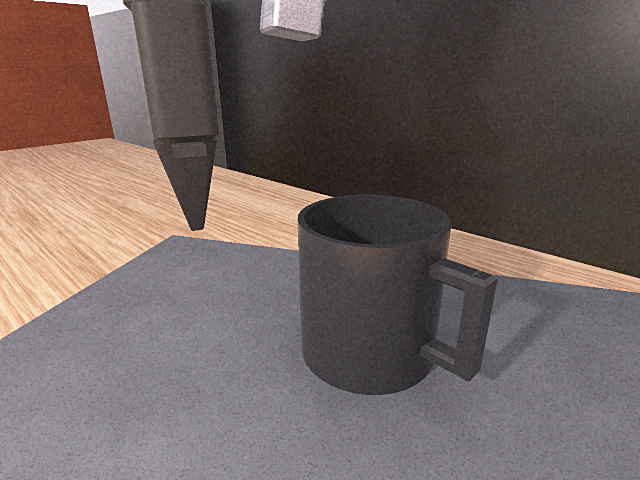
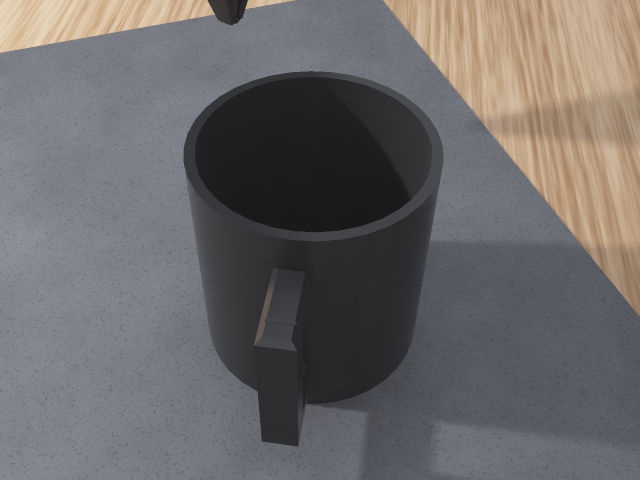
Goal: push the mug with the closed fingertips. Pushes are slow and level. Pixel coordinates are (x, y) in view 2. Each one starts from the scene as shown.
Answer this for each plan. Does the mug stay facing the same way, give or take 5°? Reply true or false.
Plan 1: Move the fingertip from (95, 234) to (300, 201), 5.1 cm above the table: false
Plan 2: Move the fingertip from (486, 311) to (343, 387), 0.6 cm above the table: false
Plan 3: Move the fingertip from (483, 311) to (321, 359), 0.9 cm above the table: false
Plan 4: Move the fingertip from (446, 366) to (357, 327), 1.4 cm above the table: true
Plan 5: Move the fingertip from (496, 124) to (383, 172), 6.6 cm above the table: true
